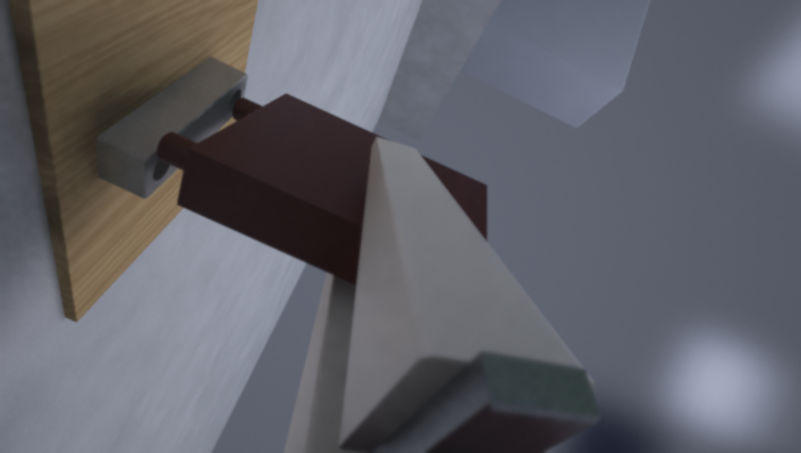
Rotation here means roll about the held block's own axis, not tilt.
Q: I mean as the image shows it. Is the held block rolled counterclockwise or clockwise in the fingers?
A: clockwise
